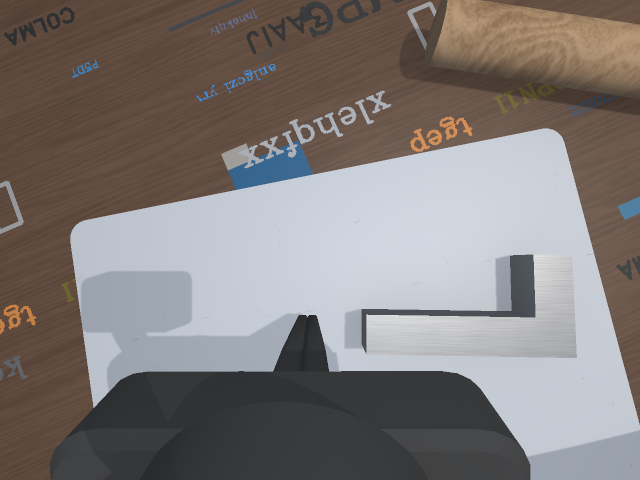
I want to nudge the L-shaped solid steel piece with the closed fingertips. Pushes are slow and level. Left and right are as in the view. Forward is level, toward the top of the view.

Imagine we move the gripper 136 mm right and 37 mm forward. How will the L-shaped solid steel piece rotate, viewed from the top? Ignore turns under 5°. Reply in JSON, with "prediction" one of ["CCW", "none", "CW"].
{"prediction": "CW"}
